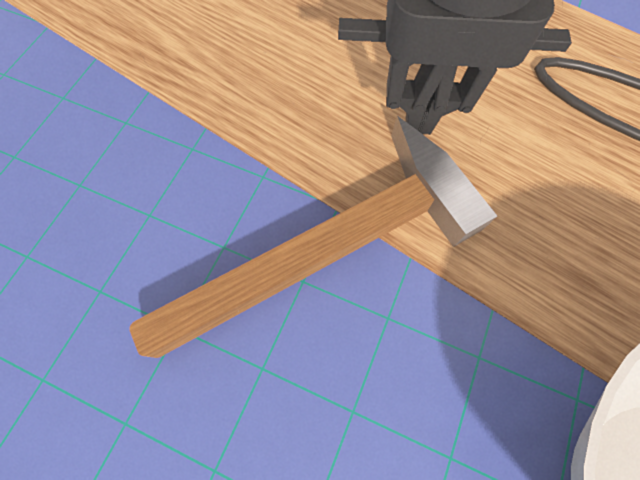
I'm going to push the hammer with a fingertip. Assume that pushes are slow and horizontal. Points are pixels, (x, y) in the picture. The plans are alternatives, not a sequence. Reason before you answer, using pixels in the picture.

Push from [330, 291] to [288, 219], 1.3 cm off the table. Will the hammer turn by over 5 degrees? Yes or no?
Center of mass: [422, 195]
Looking along the push, its line passes 7.8 cm left of the center of mass.
Pushing on the left turns it clockwise.
Answer: Yes

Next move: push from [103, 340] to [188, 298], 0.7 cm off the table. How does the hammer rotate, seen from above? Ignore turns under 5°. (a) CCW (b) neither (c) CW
Center of mass: [422, 195]
Looking along the push, its line passes 0.8 cm left of the center of mass.
The fingertip meets that side 40° from head-on, so it slides along it, and the force ends up near the center of mass.
Answer: b

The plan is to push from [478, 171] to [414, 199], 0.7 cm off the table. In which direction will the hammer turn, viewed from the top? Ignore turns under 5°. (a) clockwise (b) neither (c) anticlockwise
Center of mass: [422, 195]
Looking along the push, its line passes 0.1 cm right of the center of mass.
That leaves almost no lever to turn it.
Answer: b

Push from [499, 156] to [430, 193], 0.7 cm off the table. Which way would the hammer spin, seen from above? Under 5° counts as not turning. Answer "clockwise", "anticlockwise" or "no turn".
Center of mass: [422, 195]
The line of the push goes through the center of mass.
That leaves almost no lever to turn it.
Answer: no turn

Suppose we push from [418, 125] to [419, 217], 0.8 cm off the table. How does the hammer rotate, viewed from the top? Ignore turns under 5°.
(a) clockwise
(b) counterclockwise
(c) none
Center of mass: [422, 195]
Looking along the push, its line passes 0.1 cm right of the center of mass.
The fingertip meets that side 40° from head-on, so it slides along it, and the force ends up right of the center of mass.
That turns it counterclockwise.
Answer: b

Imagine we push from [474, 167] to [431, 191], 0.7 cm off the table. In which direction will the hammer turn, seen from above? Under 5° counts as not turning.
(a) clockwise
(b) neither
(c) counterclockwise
Center of mass: [422, 195]
Looking along the push, its line passes 0.1 cm right of the center of mass.
That leaves almost no lever to turn it.
Answer: b

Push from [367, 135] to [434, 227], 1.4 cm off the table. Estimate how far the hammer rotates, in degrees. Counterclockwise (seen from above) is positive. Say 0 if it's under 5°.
Center of mass: [422, 195]
Looking along the push, its line passes 0.8 cm right of the center of mass.
Pushing on the right turns it counterclockwise.
Answer: 30

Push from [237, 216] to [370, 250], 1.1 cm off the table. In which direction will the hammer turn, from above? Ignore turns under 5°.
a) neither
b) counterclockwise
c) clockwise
Center of mass: [422, 195]
Looking along the push, its line passes 4.3 cm right of the center of mass.
Pushing on the right turns it counterclockwise.
Answer: b
